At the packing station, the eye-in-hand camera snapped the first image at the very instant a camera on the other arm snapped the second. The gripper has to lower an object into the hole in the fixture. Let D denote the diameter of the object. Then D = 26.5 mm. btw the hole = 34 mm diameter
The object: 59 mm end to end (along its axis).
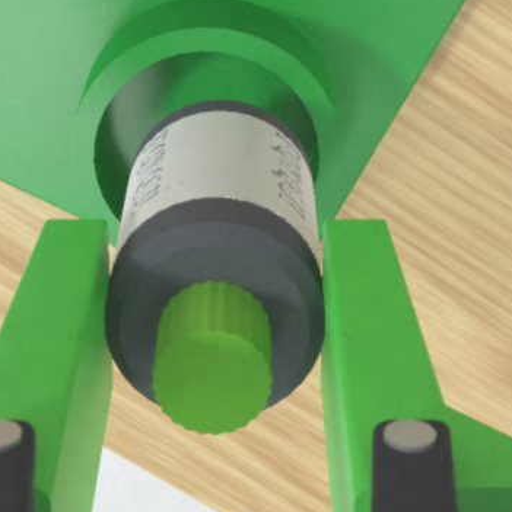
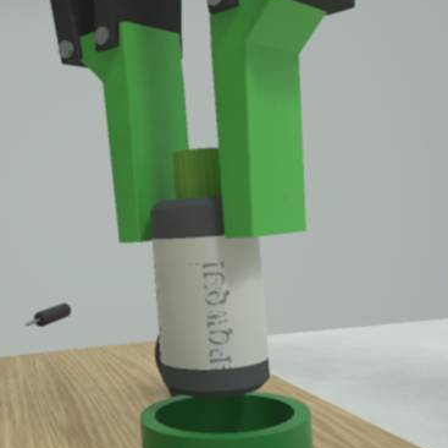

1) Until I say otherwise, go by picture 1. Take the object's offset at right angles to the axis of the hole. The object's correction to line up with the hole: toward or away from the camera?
Toward
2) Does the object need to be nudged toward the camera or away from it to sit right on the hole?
Toward it
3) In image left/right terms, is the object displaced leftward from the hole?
No
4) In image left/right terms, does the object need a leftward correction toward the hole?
Yes
